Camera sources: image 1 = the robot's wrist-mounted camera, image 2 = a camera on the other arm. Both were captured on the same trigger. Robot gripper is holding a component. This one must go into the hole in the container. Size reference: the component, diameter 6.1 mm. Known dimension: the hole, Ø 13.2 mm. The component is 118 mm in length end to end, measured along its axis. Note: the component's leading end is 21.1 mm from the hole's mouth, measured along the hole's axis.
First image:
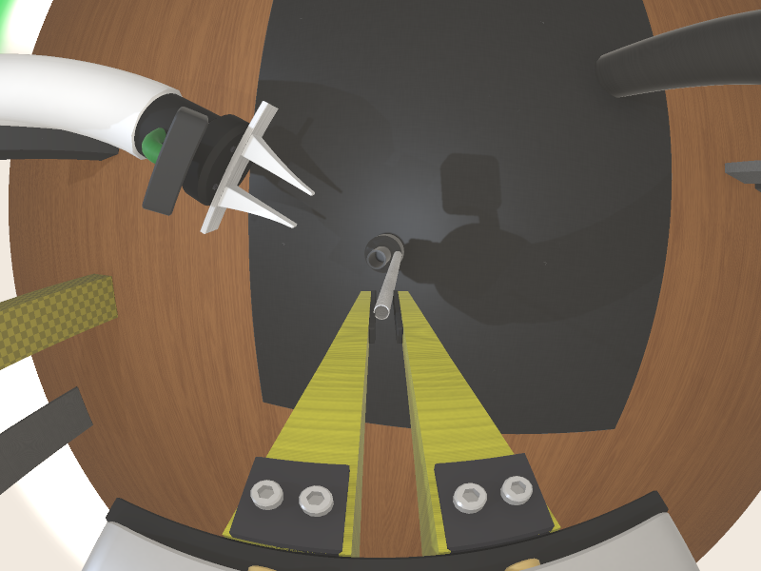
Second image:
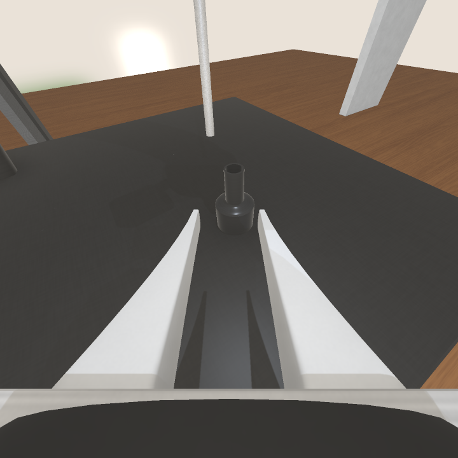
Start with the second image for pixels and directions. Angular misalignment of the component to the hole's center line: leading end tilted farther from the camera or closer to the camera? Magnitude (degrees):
Closer, 4°

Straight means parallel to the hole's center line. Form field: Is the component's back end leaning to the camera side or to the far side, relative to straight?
The back end leans 4° to the far side.

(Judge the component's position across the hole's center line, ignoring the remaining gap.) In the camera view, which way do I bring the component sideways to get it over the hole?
To the right

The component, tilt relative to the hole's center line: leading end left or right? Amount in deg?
Left, 1°

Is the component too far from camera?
Yes

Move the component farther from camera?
No
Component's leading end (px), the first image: (397, 254)
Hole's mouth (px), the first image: (376, 259)
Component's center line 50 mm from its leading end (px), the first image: (393, 270)
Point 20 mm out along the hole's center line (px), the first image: (371, 263)
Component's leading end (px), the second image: (210, 135)
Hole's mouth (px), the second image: (234, 168)
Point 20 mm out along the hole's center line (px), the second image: (233, 143)
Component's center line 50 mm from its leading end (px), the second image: (202, 43)
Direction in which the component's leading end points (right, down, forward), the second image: [0.02, 0.71, 0.70]
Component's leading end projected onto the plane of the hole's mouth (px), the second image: (213, 160)
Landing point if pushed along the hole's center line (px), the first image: (400, 251)
